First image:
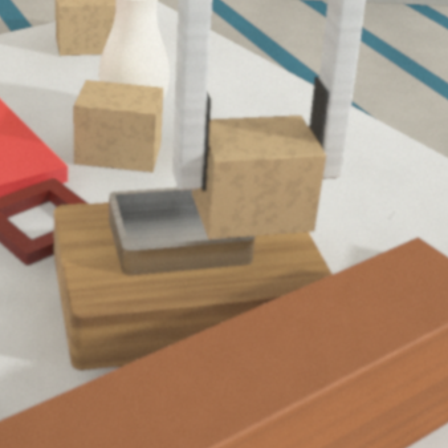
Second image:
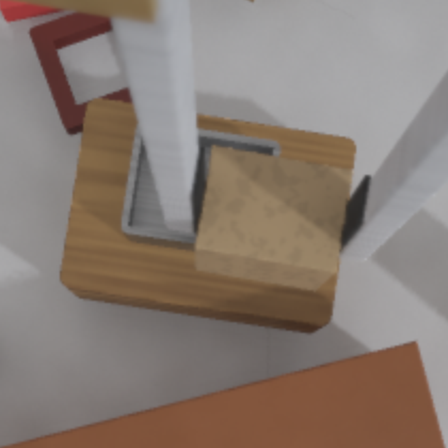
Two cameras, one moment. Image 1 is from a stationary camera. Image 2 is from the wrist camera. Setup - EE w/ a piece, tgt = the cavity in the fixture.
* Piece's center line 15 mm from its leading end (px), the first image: (257, 165)
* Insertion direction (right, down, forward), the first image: [-0.06, 0.88, 0.47]
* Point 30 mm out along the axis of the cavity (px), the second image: (201, 135)
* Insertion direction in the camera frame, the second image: [-0.02, 0.03, 1.00]
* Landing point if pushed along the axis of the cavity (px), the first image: (249, 235)

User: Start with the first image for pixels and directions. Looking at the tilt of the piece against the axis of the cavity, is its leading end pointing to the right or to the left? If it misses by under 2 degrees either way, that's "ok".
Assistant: ok

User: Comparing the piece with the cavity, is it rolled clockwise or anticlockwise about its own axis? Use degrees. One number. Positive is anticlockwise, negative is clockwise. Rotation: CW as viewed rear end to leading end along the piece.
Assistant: -1
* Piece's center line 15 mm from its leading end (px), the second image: (269, 220)

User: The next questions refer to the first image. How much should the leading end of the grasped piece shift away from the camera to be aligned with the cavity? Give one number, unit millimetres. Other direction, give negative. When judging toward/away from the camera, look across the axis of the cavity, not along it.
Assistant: 7.0
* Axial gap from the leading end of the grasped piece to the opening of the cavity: 7.3 mm
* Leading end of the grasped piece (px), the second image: (262, 237)
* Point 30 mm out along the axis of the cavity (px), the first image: (186, 119)
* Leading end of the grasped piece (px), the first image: (251, 212)
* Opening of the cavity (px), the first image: (180, 214)
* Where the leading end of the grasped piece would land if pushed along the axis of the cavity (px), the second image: (260, 245)
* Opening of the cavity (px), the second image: (201, 186)
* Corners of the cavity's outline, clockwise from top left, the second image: (143, 127), (273, 147), (259, 246), (127, 226)
